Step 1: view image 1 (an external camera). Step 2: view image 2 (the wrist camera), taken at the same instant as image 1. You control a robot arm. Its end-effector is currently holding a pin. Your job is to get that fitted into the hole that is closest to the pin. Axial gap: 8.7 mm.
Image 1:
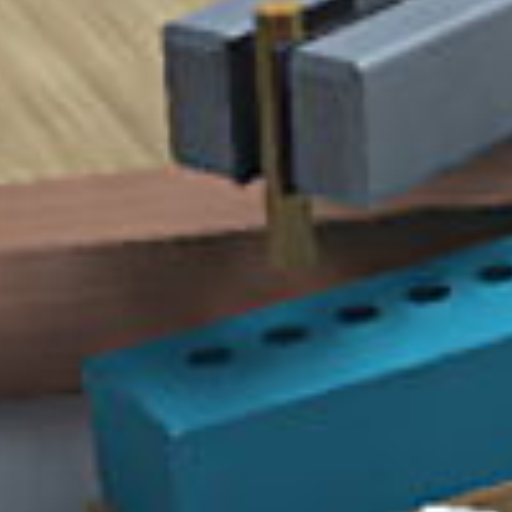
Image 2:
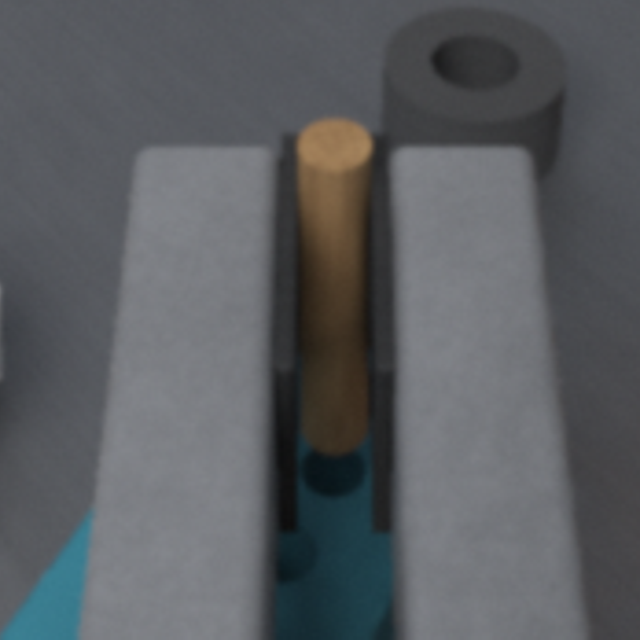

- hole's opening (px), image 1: (284, 335)
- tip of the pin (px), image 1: (291, 262)
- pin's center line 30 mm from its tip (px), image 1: (277, 31)
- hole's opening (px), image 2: (332, 470)
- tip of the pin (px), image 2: (334, 426)
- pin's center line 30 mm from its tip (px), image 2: (334, 174)
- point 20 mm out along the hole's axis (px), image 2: (338, 306)
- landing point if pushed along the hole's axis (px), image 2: (332, 496)
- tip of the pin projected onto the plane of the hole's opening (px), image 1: (299, 326)
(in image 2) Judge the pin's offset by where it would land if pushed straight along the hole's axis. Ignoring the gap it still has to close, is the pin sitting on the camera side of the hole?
Yes
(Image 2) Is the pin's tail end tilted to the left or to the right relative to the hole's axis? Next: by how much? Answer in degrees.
left, 1°
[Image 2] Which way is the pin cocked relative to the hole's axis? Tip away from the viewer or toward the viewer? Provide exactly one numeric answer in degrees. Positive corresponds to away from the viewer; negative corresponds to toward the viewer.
4
